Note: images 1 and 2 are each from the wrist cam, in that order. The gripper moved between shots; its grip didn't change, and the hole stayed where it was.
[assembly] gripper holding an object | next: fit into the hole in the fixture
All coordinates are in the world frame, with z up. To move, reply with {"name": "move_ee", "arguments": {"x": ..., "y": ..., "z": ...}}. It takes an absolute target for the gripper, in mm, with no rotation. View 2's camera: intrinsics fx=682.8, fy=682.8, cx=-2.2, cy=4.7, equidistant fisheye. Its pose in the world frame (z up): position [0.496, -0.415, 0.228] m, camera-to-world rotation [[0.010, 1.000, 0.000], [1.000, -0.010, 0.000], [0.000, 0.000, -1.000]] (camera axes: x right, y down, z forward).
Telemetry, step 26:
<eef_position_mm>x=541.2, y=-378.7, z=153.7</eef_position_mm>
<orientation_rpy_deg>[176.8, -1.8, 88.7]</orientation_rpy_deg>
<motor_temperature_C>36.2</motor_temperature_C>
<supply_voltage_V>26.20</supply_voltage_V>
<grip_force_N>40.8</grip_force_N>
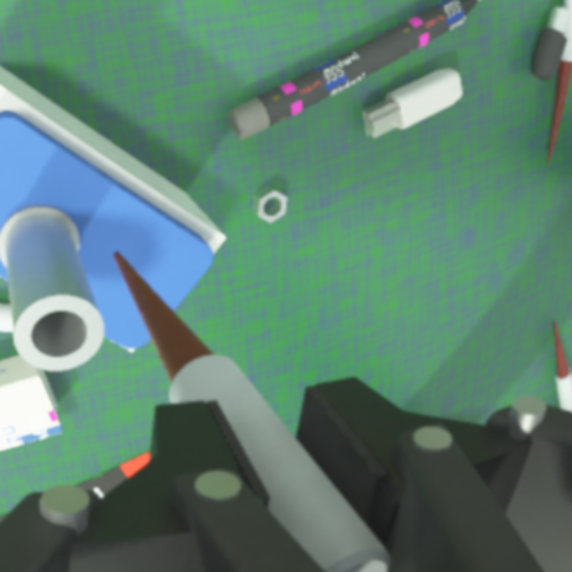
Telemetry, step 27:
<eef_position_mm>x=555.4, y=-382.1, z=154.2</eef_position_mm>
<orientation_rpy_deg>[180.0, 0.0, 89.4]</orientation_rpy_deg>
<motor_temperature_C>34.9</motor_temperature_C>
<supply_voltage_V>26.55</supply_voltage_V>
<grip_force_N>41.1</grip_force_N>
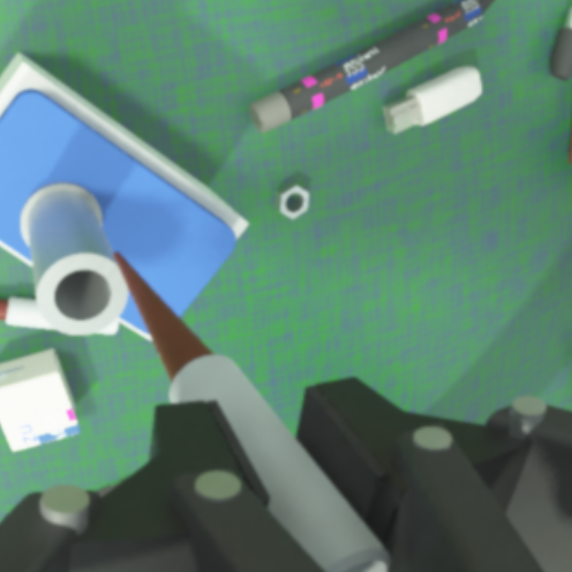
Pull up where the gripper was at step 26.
x=541.2, y=-378.7, z=153.7

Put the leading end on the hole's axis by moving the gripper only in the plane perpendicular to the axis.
{"name": "move_ee", "arguments": {"x": 566.4, "y": -389.3, "z": 154.2}}

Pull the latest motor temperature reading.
34.9 C

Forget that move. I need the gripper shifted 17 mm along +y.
{"name": "move_ee", "arguments": {"x": 555.4, "y": -365.1, "z": 154.2}}
